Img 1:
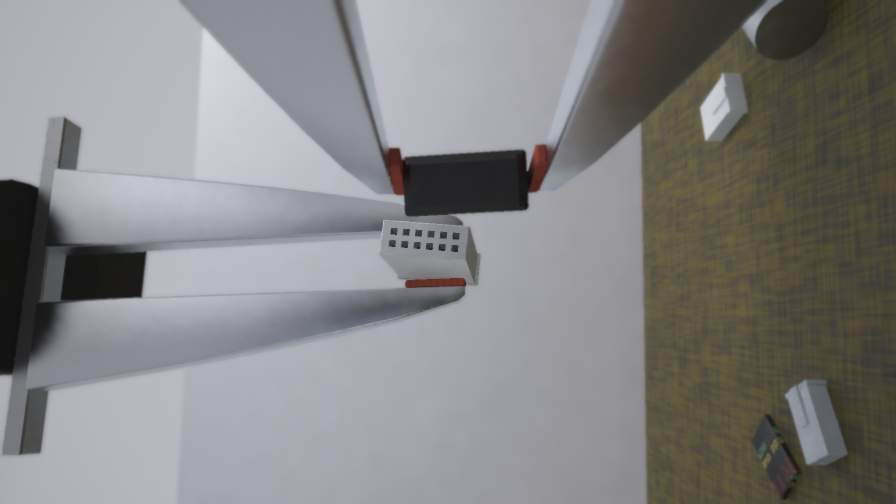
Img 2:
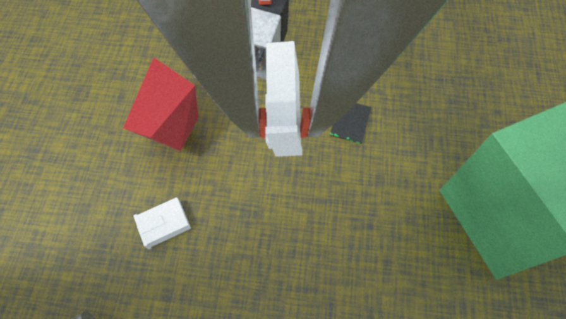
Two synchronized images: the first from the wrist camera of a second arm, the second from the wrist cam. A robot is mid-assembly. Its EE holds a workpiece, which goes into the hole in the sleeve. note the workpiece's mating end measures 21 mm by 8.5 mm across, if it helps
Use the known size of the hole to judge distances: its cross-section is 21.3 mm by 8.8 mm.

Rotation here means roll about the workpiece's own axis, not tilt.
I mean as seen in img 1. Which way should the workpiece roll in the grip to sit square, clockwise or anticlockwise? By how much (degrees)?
7° anticlockwise
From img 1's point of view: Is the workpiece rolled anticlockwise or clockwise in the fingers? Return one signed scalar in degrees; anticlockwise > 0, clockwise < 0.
-7
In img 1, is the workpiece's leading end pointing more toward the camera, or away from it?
toward
